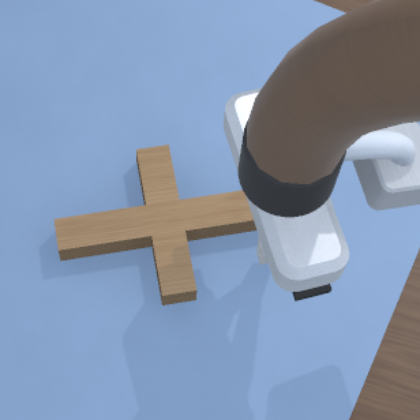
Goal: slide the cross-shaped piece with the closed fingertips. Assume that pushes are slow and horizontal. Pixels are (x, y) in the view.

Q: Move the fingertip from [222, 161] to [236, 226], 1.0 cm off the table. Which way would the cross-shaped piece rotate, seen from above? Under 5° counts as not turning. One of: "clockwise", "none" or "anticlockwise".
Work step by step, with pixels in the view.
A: In the view, it goes mostly down.
The center of mass is at [165, 223].
The push's line passes right of the center of mass.
Pushing down, right of the center of mass, turns it clockwise.
Answer: clockwise
